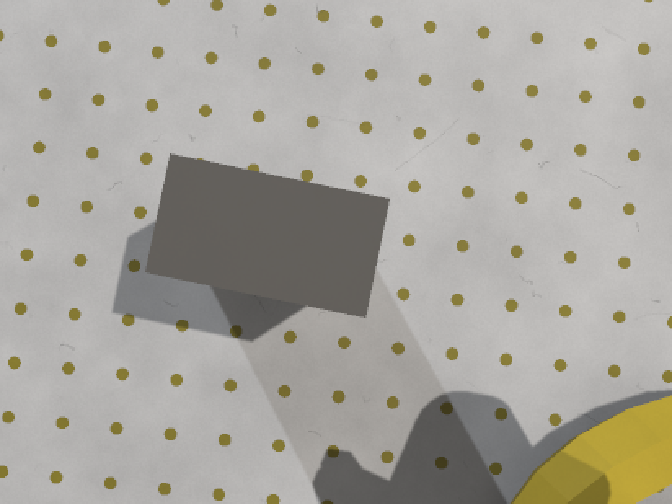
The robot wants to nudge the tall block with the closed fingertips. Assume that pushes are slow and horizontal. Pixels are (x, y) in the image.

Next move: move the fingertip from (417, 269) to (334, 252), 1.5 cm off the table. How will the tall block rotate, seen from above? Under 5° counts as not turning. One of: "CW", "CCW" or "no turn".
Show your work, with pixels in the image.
In the image, it goes mostly left.
The center of mass is at (270, 237).
The push's line passes through the center of mass.
Pushing left, through the center of mass, slides it with almost no turn.
Answer: no turn
